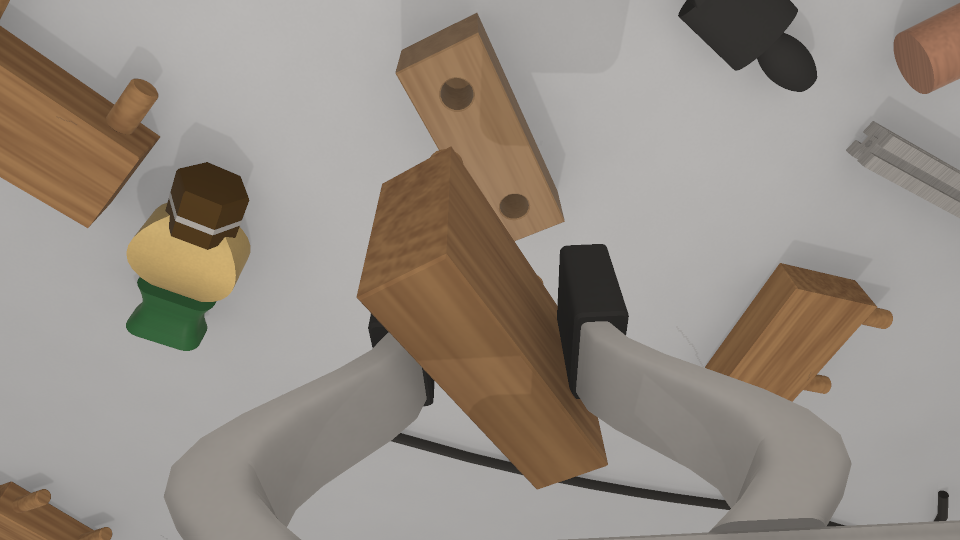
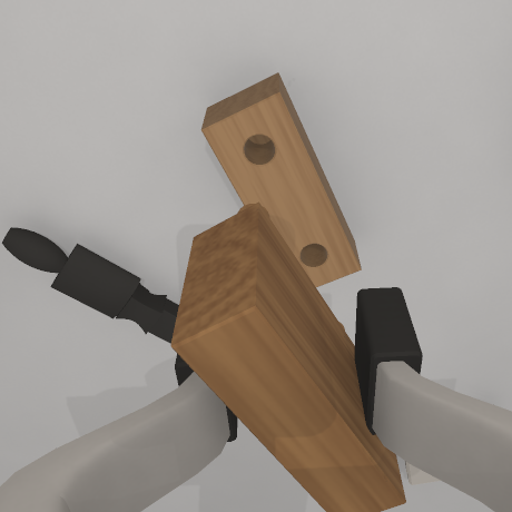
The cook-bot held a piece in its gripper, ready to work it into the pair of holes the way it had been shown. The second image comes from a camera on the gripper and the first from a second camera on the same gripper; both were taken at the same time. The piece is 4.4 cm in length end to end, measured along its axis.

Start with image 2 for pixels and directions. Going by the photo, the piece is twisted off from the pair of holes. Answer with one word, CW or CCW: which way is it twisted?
CCW
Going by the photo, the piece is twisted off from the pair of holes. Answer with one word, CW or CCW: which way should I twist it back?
CW
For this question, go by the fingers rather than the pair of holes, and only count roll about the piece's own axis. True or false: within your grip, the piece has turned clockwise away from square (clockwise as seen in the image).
False
